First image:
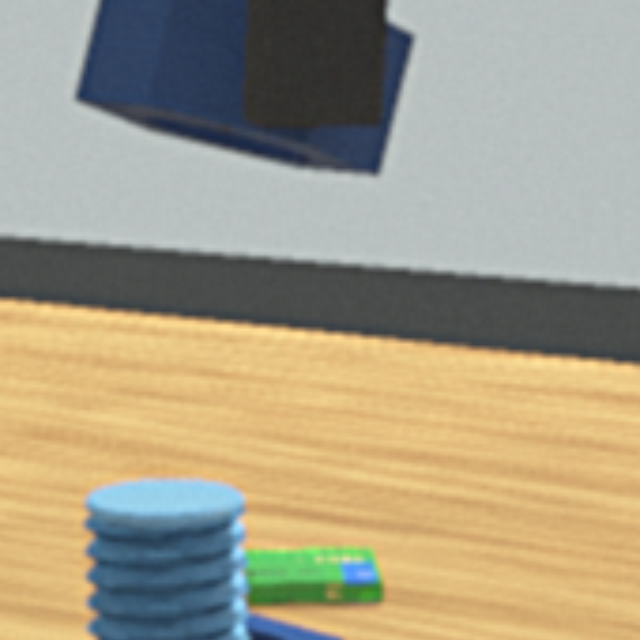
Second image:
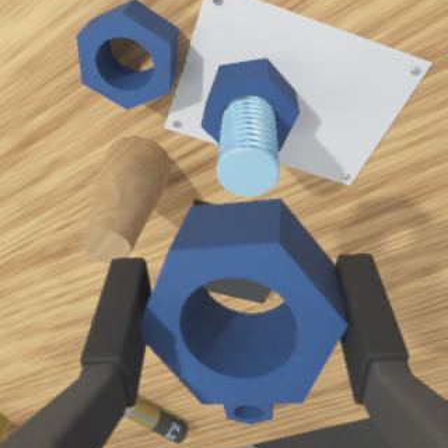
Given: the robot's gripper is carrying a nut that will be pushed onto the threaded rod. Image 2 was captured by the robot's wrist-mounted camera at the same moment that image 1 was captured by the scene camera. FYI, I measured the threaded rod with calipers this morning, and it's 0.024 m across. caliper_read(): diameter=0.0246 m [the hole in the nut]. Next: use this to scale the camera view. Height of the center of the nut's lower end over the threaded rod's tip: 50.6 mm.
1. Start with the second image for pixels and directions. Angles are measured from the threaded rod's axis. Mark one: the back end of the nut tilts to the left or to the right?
left
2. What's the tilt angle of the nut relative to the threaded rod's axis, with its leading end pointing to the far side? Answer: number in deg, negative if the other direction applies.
17.7
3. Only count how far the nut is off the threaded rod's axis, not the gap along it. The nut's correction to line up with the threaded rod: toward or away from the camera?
Away
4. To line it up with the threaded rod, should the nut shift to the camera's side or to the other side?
the other side
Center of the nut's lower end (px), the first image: [226, 139]
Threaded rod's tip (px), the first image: [164, 496]
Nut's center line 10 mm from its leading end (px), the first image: [243, 69]
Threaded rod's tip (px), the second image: [247, 174]
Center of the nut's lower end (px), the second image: [247, 271]
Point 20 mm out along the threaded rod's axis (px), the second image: [246, 213]
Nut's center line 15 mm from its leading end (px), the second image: [240, 311]
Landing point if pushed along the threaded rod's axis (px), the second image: [249, 152]
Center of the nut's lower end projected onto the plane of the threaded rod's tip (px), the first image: [232, 490]
